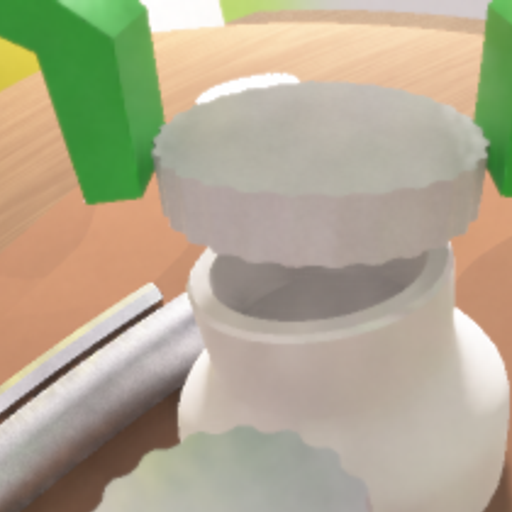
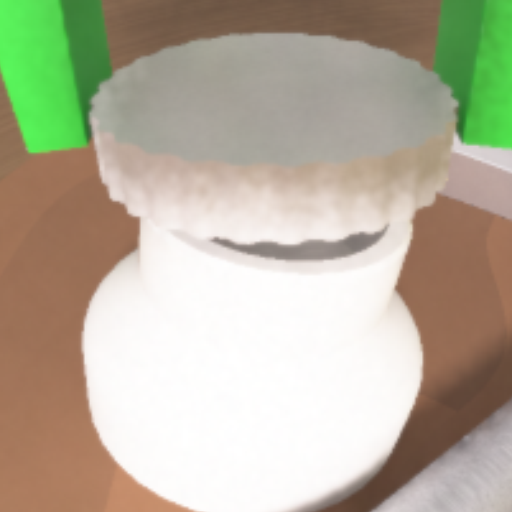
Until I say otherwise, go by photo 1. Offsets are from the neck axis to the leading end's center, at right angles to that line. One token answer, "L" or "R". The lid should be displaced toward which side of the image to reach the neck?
L
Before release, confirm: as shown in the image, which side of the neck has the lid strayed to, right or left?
Right
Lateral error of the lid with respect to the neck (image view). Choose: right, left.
Right
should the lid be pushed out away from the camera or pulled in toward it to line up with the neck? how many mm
pulled in toward the camera, 4.7 mm
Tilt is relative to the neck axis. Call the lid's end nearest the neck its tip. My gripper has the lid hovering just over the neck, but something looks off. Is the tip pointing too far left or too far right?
Too far left.
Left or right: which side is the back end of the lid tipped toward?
Right
